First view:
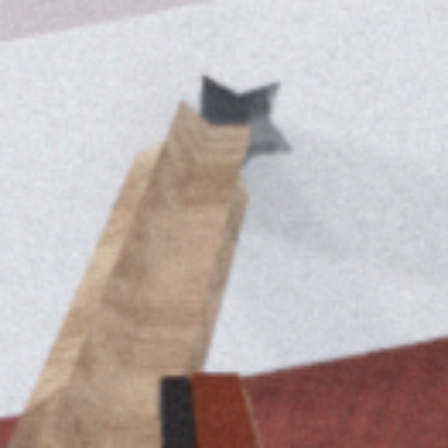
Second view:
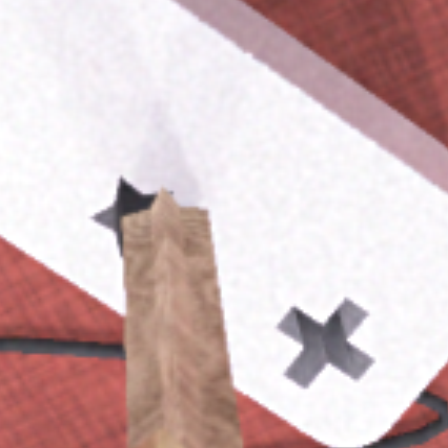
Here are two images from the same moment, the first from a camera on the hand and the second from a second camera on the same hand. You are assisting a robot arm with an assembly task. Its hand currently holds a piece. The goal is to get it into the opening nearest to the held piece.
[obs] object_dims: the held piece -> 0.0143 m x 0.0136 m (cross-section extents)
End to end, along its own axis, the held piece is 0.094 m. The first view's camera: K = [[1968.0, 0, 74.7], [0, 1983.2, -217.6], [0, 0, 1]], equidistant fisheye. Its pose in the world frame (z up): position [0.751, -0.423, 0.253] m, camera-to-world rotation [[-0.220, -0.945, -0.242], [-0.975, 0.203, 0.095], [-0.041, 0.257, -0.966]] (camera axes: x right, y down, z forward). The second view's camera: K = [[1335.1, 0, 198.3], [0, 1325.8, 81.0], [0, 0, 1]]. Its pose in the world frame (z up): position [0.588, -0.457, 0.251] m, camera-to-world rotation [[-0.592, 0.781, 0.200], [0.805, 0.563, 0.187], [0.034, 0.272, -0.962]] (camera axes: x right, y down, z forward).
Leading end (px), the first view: (199, 157)
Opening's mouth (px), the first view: (234, 127)
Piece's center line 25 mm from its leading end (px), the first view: (170, 243)
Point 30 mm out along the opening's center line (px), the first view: (244, 251)
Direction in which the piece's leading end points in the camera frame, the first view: [0.18, -0.18, 0.97]
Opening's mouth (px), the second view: (135, 217)
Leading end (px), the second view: (166, 224)
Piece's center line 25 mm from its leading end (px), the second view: (174, 312)
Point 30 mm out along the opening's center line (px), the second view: (132, 295)
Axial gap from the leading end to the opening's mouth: 1 mm
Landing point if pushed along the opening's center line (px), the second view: (166, 222)
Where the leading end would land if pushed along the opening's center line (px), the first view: (199, 153)
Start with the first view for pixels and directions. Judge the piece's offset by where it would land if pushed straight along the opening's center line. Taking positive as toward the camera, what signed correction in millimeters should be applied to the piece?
+3 mm
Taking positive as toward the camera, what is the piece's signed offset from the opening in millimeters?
-3 mm
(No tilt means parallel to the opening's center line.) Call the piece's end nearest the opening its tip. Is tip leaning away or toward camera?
away
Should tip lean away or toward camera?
toward
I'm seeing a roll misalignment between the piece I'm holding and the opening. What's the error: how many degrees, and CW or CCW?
13° CW
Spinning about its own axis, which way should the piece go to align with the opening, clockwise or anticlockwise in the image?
It should go anticlockwise.
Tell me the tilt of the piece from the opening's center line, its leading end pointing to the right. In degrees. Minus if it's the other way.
8
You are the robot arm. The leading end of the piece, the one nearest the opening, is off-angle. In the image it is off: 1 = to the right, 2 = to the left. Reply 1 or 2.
1
